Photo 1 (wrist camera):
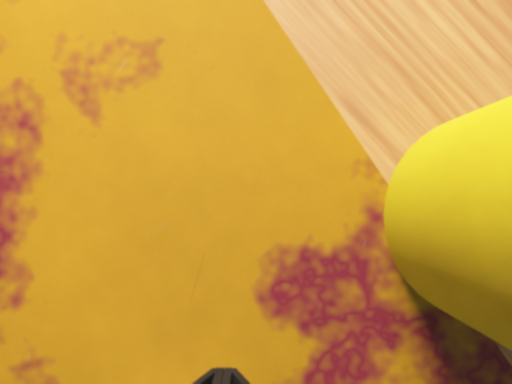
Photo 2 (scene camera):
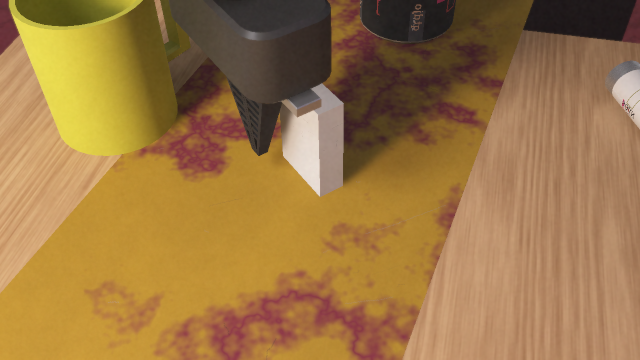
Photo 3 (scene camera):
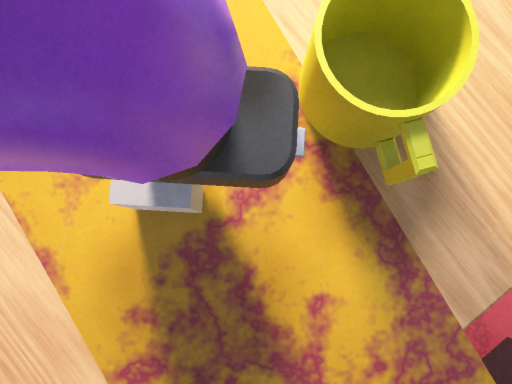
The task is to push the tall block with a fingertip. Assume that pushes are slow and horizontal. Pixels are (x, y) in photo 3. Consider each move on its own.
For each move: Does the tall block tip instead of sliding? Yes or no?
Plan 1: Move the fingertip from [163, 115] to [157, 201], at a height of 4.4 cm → Yes
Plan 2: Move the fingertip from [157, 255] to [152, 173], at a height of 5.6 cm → Yes
